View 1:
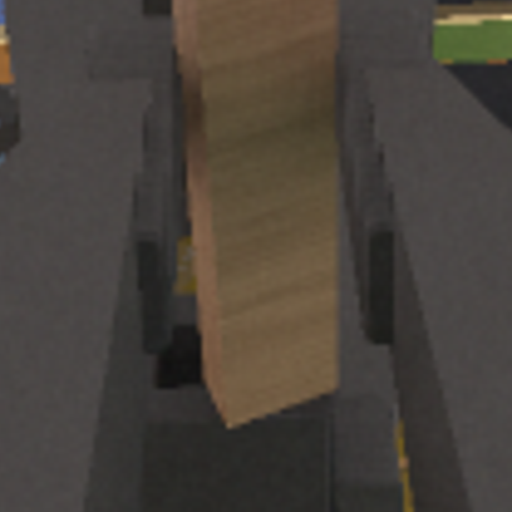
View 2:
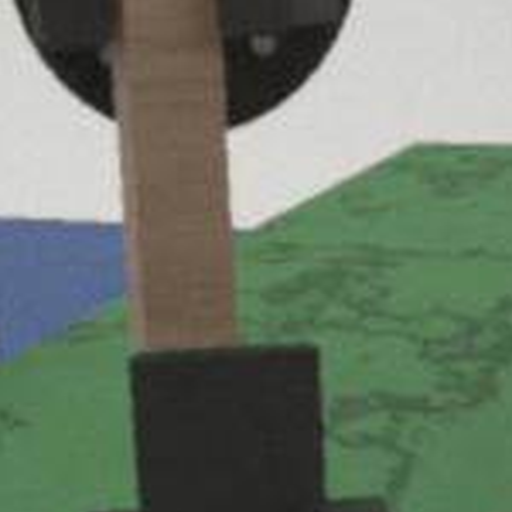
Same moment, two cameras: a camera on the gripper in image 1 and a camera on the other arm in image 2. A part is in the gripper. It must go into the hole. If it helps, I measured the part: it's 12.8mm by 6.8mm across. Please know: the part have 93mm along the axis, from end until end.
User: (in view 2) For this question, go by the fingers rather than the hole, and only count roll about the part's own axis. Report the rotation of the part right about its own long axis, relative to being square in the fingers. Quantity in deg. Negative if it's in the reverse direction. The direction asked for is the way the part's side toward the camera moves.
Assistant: 21
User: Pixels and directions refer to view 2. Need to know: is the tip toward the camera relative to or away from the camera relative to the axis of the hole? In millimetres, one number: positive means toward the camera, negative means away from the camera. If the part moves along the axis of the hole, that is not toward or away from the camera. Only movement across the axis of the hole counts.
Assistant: -5.0
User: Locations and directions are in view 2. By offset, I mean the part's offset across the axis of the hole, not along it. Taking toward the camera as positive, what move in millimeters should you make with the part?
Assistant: 5.0 mm
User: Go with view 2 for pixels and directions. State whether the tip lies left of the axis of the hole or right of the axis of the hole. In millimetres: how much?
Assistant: left, 5.1 mm
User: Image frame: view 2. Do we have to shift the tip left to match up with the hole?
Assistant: no
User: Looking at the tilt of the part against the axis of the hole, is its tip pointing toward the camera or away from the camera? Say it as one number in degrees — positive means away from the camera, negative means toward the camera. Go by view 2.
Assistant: 0
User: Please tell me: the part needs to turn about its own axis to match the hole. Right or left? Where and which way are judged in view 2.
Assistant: left
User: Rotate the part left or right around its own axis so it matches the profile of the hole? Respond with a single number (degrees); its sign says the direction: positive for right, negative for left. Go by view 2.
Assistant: -21
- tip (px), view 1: [270, 384]
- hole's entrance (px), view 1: [222, 352]
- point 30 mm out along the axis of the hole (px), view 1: [208, 167]
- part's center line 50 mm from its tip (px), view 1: [256, 45]
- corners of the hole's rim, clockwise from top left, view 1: [157, 323], [285, 318], [289, 382], [156, 386]
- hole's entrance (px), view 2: [223, 349]
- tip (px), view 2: [184, 345]
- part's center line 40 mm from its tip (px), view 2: [165, 34]
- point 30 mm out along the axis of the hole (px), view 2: [210, 109]
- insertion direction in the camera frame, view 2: [0.06, 0.99, 0.13]
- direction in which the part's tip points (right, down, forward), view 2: [0.06, 0.99, 0.13]
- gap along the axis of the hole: 0.5 mm
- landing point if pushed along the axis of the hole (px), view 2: [185, 350]
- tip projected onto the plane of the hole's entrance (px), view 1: [270, 387]
